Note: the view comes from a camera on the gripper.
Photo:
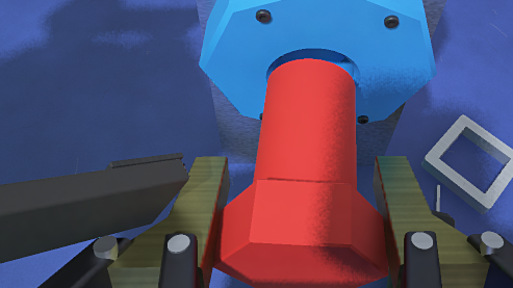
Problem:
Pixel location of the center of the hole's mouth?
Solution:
(313, 78)
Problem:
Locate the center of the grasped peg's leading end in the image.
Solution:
(311, 88)
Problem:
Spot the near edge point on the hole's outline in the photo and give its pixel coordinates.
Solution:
(313, 52)
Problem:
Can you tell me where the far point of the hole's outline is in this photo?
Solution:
(313, 102)
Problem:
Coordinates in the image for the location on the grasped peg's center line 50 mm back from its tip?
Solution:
(300, 251)
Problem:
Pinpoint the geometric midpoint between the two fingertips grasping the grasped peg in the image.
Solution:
(301, 172)
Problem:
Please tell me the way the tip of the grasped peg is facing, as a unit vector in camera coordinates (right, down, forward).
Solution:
[0.04, -0.75, 0.66]
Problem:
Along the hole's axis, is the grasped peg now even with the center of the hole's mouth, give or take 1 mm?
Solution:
No
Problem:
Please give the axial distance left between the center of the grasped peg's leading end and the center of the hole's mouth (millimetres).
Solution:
9 mm
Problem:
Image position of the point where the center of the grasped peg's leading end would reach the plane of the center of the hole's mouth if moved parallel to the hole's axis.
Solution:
(311, 65)
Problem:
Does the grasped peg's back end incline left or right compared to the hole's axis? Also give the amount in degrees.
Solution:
Left, 3°
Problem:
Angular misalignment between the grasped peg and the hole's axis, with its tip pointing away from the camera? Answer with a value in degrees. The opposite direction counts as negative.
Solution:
2
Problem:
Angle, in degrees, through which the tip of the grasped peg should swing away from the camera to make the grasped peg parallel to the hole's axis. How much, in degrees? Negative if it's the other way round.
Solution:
-2
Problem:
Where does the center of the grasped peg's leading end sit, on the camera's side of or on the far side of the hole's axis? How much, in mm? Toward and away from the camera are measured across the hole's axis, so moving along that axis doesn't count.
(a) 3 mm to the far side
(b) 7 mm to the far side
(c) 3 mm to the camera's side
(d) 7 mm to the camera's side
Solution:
d
